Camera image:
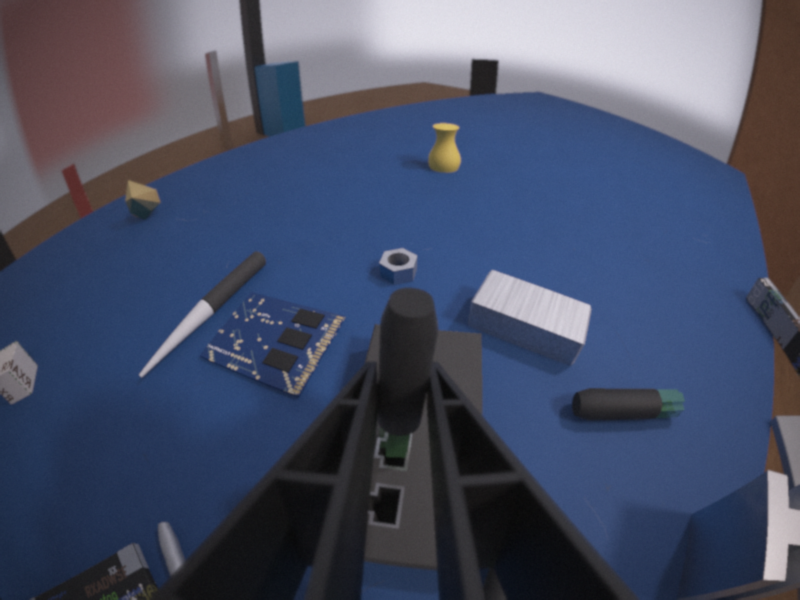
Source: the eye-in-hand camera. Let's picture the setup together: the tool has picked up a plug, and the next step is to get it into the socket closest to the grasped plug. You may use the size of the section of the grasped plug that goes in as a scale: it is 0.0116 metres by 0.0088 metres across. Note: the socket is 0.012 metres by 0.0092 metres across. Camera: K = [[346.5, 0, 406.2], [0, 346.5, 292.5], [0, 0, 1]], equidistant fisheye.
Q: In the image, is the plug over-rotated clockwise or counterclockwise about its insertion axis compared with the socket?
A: counterclockwise
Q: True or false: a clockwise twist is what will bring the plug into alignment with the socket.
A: True
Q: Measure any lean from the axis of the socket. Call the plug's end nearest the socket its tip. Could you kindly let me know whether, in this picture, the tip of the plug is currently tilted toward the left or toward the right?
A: The tip is tilted toward the left.
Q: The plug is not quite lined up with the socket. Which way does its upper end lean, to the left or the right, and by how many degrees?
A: To the right, 4.9°
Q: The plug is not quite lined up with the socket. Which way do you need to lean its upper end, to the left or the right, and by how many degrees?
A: To the left, 4.9°
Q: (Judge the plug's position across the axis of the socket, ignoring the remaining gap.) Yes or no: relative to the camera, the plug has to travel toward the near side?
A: Yes
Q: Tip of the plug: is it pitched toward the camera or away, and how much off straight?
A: Toward, 6.4°
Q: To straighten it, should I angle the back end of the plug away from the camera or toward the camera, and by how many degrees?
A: Toward the camera, 6.4 degrees
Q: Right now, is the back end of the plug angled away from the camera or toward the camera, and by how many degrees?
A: Away from the camera, 6.4 degrees
